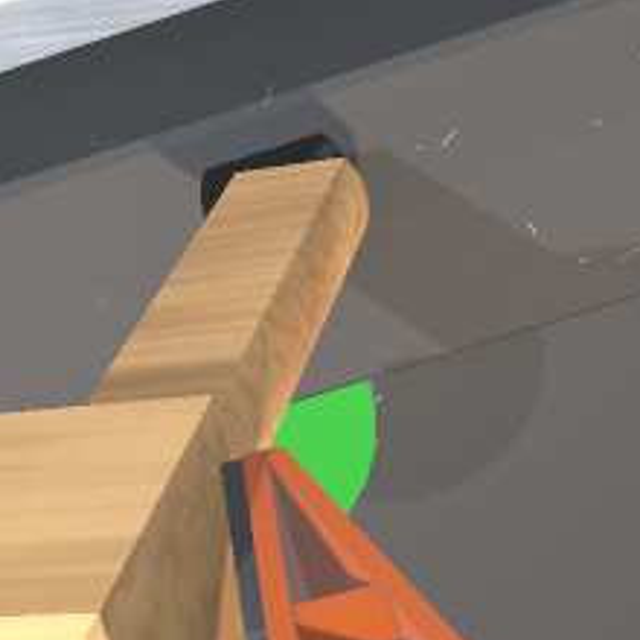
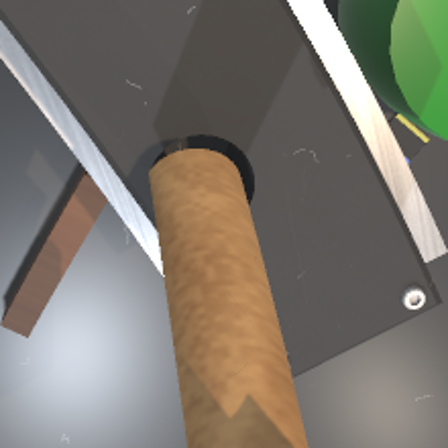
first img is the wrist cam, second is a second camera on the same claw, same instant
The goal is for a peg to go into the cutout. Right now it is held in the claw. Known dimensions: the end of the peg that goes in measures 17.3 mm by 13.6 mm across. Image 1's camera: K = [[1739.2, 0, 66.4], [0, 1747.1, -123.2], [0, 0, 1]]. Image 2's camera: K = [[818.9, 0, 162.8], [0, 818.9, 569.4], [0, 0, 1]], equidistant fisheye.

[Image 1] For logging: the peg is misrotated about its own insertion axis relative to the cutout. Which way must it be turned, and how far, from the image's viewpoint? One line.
counterclockwise 2 degrees
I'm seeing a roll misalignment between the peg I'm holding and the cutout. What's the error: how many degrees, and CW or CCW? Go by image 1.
2° CW
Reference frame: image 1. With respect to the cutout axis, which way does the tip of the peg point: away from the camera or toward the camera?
Away
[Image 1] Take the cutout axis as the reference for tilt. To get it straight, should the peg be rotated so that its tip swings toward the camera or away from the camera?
Toward the camera
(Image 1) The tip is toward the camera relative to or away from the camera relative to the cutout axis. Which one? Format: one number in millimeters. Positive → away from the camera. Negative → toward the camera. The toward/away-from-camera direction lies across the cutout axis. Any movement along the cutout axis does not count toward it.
-1.1
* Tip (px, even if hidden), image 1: (301, 198)
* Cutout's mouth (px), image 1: (277, 192)
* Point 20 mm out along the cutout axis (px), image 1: (297, 270)
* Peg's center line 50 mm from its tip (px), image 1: (189, 404)
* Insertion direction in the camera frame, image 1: [0.00, -0.28, 0.96]
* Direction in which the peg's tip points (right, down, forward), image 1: [0.34, -0.24, 0.91]
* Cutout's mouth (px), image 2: (201, 185)
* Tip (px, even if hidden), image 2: (192, 184)
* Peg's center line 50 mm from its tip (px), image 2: (234, 403)
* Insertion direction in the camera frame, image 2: [-0.05, -0.70, 0.71]
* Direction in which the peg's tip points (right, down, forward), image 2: [-0.10, -0.90, 0.43]
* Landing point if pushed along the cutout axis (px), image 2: (189, 175)
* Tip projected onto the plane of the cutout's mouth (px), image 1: (295, 180)
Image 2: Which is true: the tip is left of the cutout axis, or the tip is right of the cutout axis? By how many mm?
Left, 1.6 mm
